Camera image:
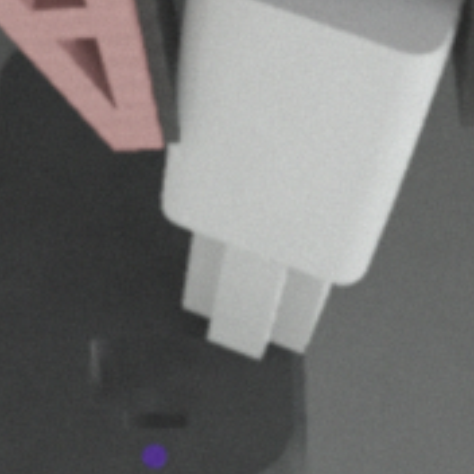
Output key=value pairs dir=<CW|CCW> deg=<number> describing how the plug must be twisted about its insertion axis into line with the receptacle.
dir=CCW deg=21

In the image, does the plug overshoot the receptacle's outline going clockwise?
Yes.

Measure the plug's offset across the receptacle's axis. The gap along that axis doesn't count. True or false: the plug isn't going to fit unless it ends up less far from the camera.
True

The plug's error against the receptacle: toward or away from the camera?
Away

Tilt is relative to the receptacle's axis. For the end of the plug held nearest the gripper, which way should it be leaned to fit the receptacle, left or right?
left

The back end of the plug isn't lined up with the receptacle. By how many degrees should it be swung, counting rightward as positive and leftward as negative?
-8°

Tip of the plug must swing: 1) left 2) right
2

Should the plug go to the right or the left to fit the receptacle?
It should go to the left.
